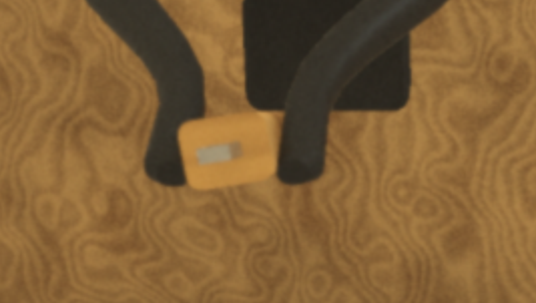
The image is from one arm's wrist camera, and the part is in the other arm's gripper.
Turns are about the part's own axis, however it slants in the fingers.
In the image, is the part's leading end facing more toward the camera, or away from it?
toward
